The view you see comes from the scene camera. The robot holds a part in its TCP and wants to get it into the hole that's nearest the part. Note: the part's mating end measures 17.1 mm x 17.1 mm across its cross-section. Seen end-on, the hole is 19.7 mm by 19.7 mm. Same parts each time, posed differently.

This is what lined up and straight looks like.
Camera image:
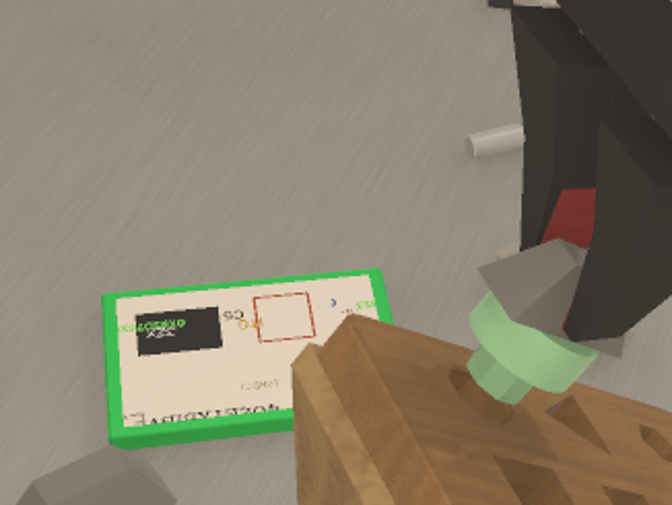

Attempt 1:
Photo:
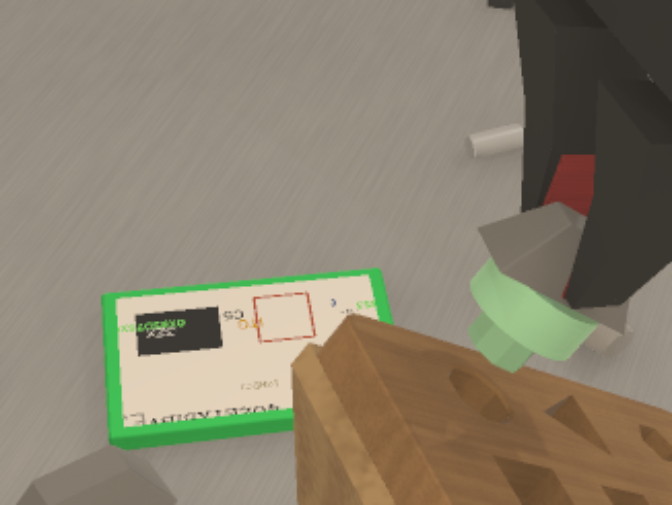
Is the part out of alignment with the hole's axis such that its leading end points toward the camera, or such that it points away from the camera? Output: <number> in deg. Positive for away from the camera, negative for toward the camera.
0
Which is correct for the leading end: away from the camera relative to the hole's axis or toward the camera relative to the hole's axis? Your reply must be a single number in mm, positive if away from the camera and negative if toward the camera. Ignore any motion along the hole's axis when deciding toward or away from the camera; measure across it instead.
4.4
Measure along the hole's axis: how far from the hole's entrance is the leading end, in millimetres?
10.3 mm

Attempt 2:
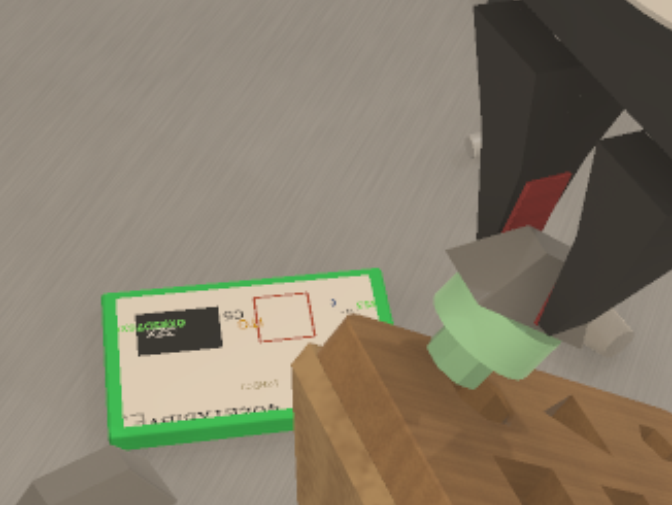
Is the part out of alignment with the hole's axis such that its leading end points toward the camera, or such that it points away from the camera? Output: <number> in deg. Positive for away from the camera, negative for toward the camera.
-2
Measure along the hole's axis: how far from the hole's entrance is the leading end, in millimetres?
1.7 mm

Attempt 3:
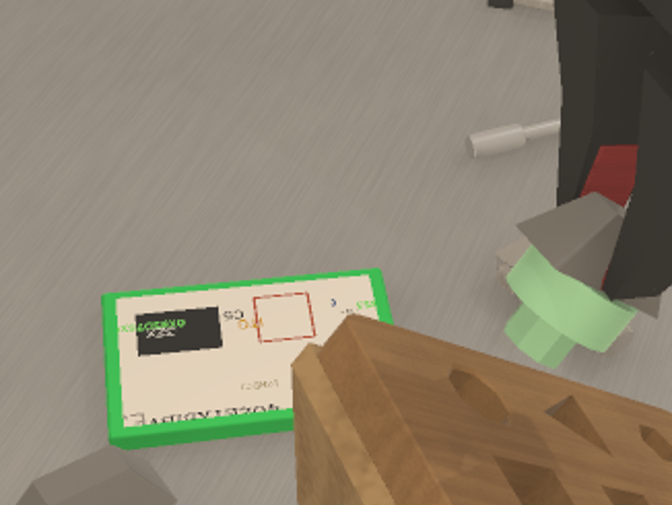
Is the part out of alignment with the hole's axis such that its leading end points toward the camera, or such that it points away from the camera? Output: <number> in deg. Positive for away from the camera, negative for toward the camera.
-6
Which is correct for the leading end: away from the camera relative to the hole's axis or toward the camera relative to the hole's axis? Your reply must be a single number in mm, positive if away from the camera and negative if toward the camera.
-1.6
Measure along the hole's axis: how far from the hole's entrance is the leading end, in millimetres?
19.9 mm
